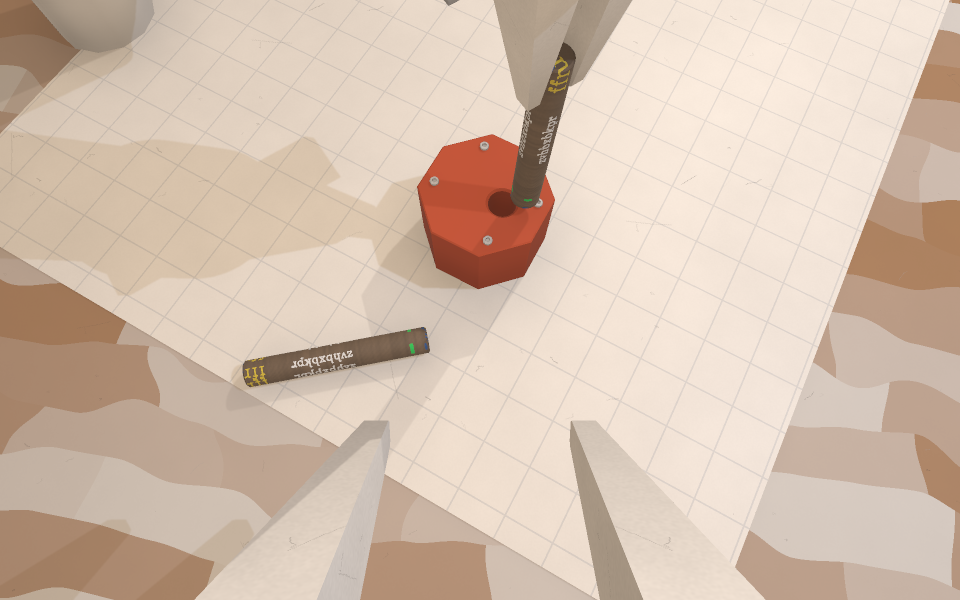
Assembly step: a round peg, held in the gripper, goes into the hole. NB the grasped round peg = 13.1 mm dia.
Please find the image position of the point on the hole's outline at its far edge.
(504, 190)
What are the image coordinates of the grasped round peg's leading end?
(524, 196)
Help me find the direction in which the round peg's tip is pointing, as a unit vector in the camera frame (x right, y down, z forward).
[-0.04, 0.35, 0.93]
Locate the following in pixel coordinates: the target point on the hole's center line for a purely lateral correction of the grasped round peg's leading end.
(502, 195)
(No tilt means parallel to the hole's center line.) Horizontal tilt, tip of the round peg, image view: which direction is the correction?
Right
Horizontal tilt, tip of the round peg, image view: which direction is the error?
Left
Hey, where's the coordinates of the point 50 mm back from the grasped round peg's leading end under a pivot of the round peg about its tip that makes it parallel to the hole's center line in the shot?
(535, 131)
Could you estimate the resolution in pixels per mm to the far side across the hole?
1.9
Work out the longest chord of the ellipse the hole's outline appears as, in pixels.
29 px
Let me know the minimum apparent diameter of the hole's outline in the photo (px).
25 px
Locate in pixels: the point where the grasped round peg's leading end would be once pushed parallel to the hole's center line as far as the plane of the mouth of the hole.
(523, 203)
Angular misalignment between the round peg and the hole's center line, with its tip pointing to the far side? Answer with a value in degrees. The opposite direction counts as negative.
-2
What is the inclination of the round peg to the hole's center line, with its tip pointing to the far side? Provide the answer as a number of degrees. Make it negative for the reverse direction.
-2
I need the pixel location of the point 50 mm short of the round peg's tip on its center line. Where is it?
(539, 128)
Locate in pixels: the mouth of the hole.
(502, 202)
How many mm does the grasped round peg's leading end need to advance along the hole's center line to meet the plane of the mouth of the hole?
7 mm
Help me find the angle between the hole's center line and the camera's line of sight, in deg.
28°
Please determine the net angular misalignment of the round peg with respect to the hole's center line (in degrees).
2°
